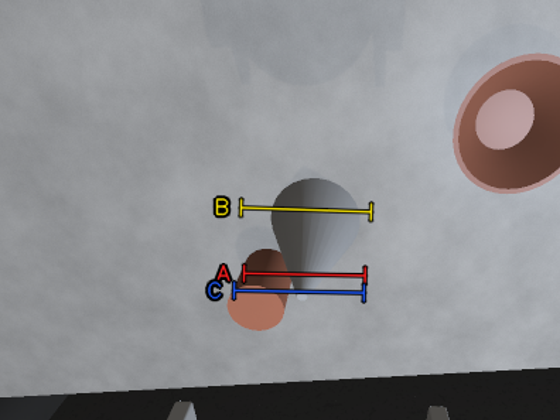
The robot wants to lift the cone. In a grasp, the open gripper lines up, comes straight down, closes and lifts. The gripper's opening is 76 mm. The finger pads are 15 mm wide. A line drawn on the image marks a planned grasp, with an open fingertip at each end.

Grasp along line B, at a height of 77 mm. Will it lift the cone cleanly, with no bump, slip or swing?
No.
